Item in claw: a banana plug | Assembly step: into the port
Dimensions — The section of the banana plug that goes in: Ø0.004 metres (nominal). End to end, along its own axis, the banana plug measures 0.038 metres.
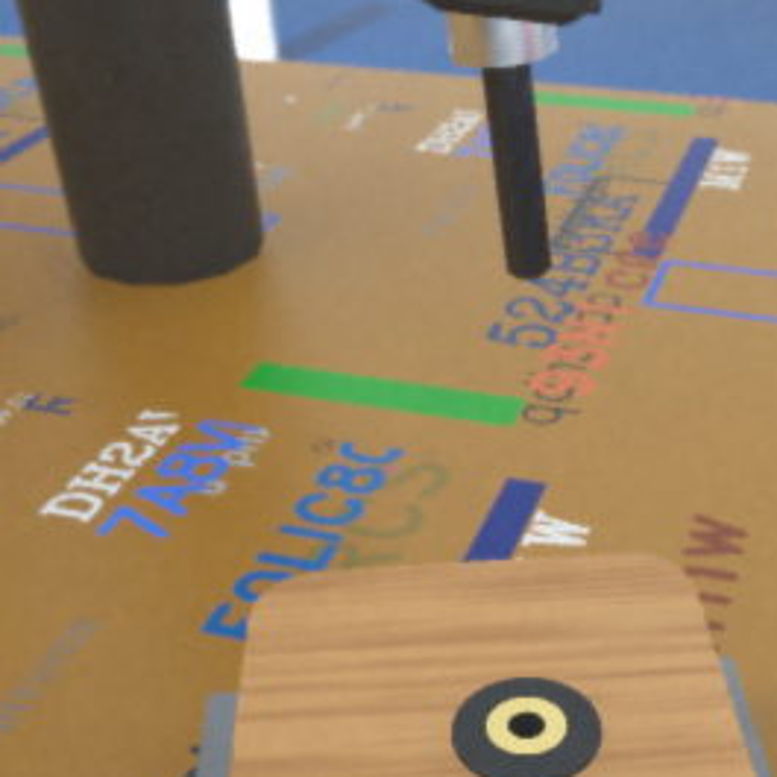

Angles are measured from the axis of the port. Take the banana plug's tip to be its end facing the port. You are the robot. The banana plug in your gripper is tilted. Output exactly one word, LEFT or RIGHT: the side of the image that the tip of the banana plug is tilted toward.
RIGHT
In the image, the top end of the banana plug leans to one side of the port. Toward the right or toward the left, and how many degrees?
Toward the left, 6°
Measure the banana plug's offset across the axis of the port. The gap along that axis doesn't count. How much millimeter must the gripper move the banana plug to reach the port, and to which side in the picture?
1 mm to the left
